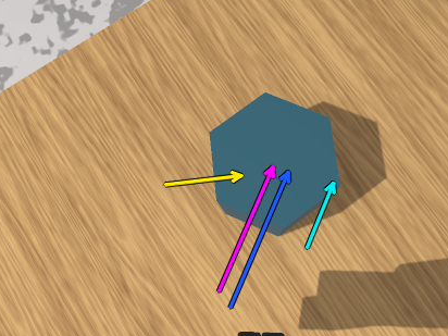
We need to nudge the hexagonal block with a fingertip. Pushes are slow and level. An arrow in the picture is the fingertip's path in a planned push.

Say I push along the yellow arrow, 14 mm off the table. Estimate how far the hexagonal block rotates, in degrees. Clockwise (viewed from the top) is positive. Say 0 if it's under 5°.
0
